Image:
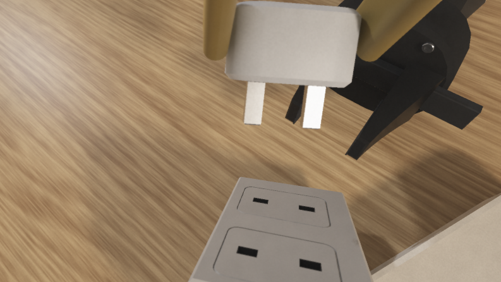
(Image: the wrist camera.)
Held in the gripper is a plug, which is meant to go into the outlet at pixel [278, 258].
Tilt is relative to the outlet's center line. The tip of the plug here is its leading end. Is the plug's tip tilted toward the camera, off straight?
Yes.
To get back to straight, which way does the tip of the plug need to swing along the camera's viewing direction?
Away from the camera
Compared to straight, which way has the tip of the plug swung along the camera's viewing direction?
Toward the camera
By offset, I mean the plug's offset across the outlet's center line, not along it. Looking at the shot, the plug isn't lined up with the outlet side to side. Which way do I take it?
Right
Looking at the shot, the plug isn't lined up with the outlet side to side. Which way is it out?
Left
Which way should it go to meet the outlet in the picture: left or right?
Right
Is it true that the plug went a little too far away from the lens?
Yes
